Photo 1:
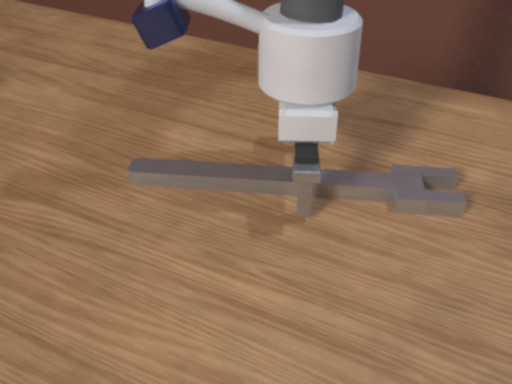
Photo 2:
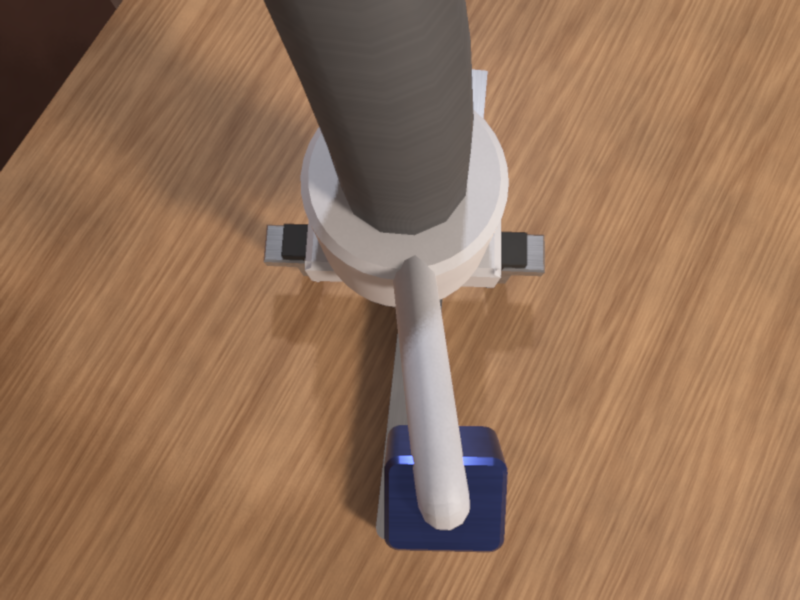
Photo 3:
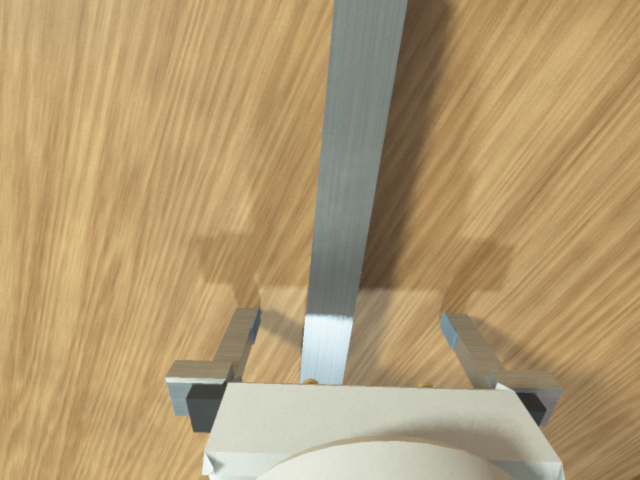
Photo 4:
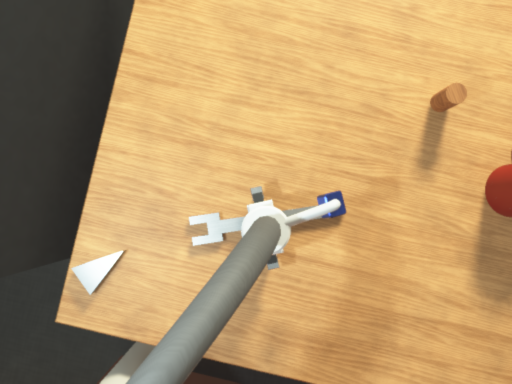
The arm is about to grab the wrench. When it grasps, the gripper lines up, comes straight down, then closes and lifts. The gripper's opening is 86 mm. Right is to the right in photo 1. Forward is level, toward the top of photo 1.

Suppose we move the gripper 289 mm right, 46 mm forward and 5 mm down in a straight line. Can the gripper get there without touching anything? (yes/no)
no
